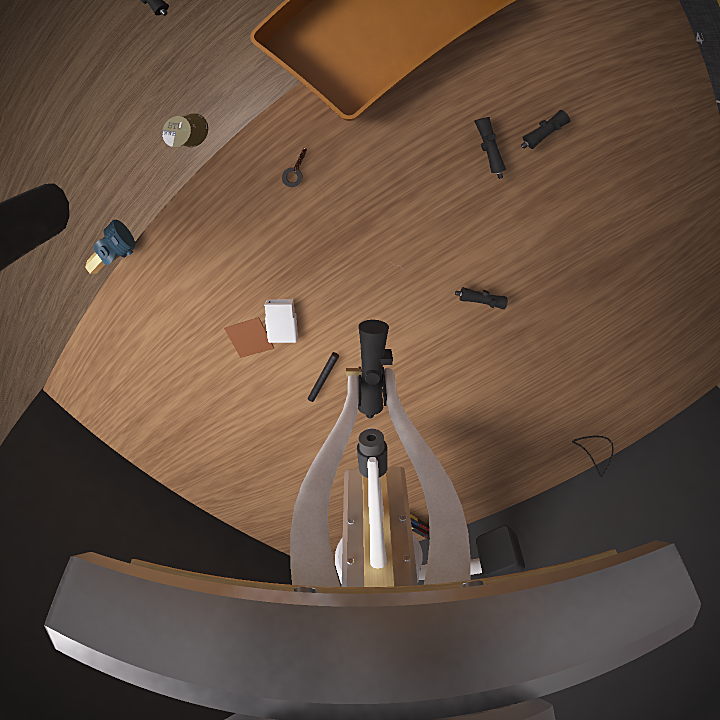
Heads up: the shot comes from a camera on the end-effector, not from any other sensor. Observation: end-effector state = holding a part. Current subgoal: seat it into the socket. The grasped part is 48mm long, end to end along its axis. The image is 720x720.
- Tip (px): (369, 416)
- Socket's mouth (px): (371, 437)
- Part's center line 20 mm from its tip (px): (371, 382)
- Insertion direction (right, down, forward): [0.06, 0.83, 0.55]
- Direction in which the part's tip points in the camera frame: [-0.02, 0.83, 0.55]
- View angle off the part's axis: 47 degrees
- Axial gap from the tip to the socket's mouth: 14.6 mm
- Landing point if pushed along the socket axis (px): (371, 437)
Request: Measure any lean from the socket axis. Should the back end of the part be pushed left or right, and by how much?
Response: Left, 5°
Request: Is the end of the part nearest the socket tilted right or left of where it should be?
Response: left
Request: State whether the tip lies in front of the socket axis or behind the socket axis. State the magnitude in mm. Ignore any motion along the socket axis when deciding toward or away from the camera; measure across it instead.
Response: Behind, 0.1 mm
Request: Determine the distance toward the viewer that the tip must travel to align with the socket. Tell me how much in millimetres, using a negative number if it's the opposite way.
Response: 0.1
